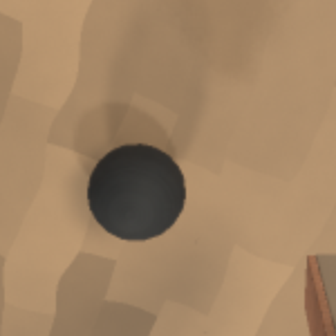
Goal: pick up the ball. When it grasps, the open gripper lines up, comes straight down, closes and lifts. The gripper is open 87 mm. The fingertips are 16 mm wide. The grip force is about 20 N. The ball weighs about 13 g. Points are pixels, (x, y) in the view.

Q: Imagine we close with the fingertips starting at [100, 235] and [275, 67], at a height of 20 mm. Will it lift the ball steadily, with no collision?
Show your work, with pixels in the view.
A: Way in: clear.
The fingers overlap it by 15 mm from their tips.
Width at the pads: 32 mm
Once gripped, the pads press on it about 10° from head-on.
Weight: about 13 g
Center of mass: [137, 192], 1 mm horizontally from the middle of where it's gripped
The pads can hold that.
Answer: Yes.
